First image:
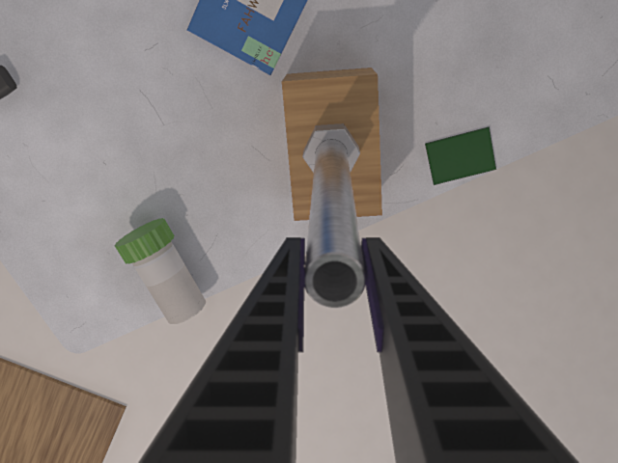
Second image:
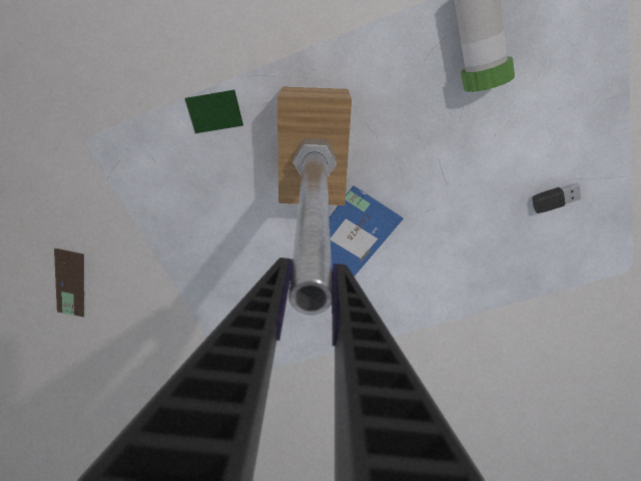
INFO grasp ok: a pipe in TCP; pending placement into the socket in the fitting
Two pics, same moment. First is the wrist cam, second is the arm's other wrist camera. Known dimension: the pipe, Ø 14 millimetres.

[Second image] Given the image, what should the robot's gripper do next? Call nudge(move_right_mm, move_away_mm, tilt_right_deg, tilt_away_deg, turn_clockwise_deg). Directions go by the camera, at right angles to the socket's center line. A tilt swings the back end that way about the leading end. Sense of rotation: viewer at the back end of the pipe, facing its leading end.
nudge(0.0, -0.1, 0, 0, 0)

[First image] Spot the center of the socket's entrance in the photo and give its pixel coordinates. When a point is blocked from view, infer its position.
(331, 155)

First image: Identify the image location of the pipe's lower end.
(331, 155)

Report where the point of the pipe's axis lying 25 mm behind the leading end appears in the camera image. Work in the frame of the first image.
(331, 168)

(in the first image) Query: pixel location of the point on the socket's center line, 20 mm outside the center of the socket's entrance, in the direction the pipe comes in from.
(331, 166)

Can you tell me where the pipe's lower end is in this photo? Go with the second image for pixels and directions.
(314, 164)

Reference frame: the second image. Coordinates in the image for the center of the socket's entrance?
(314, 163)

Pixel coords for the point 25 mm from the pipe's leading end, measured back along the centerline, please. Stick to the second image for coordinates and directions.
(314, 179)

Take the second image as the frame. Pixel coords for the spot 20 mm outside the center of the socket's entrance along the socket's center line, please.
(314, 175)

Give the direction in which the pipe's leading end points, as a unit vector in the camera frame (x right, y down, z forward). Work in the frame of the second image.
[0.00, -0.48, 0.88]

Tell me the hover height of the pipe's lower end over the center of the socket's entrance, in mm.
0.2

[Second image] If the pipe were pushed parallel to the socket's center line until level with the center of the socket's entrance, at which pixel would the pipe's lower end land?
(314, 164)

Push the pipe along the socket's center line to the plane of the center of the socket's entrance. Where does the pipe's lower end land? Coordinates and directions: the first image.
(331, 155)

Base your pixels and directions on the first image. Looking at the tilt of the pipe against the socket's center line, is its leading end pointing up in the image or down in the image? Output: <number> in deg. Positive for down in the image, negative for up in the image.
0

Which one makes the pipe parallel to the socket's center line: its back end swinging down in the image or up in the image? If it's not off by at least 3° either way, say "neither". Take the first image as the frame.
neither
